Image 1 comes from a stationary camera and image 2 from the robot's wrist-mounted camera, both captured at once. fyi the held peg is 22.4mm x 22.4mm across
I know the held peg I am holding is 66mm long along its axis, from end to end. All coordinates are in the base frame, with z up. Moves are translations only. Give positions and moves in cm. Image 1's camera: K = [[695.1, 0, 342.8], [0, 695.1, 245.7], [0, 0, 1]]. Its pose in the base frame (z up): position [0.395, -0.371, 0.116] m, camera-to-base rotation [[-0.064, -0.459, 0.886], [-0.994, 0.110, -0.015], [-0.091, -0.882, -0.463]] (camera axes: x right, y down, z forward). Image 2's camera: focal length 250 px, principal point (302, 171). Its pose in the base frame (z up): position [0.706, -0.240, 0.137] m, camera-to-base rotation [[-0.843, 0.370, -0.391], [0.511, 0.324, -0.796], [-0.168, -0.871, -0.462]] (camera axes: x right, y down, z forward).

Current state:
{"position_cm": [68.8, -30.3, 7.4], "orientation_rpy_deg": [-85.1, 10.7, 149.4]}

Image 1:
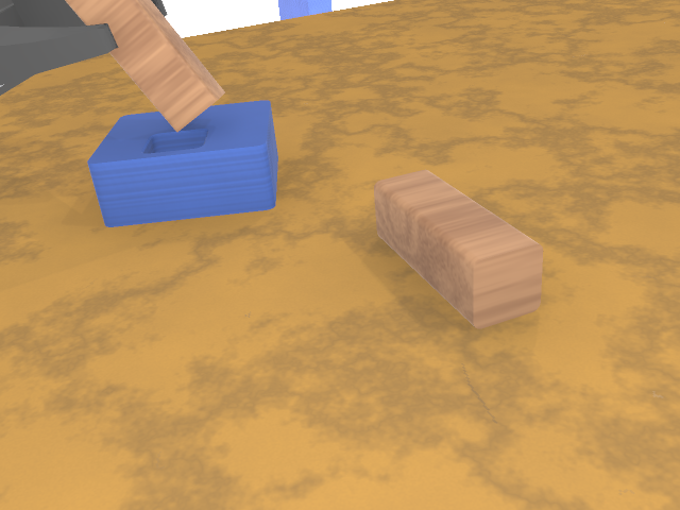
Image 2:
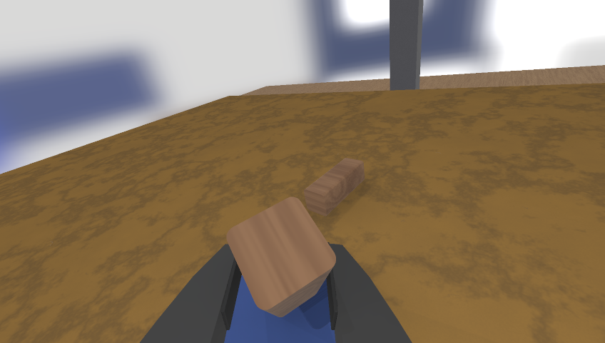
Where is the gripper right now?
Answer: [68.8, -30.3, 7.4]
